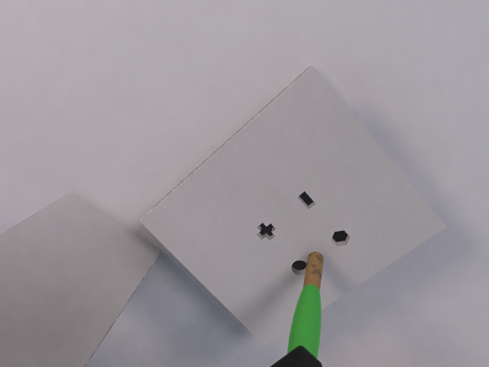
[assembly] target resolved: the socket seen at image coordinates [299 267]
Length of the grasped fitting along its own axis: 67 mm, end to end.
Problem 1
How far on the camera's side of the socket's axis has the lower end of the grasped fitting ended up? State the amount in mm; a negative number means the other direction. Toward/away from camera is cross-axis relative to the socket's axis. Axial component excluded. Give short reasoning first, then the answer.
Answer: Tip at (315,257), socket at (299,267)
Gap along the axis ≈ 0.7 mm
Pushed straight in, it lands at (315,255)
Its miss has a component of 11.2 px closer to the camera
Scale that way ≈ 3.64 px/mm
Offset = 11.2 / 3.64 = 3.1 mm
So: 3.1
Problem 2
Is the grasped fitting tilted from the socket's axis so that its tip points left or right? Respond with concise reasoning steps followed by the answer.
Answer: Tip at (315,257)
20 mm back along its center line: (306,325)
If it were straight, that would be at (321,307)
The difference has a component of 16.4 px left
At about 5.13 px/mm, that's 16.4 / 5.13 = 3.2 mm
Its rear end leans asin(3.2 / 20) = 9° that way, so its tip points right
So: Right
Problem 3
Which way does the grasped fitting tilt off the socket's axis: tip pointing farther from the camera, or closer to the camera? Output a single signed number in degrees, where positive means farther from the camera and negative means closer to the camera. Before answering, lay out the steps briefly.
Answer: If it were straight, the grasped fitting would be seen about 29° from end-on
It's seen about 43° from end-on
Its rear end leans 43 - 29 = 14° farther from the camera, so its tip points closer to the camera
So: -14
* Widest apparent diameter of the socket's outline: 17 px
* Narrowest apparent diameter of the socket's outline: 15 px
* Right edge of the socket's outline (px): (308,267)
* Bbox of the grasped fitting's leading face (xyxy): [308, 251, 323, 262]
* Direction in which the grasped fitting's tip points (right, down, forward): [0.24, -0.54, 0.81]
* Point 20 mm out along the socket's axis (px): (301,318)
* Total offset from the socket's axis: 5.1 mm
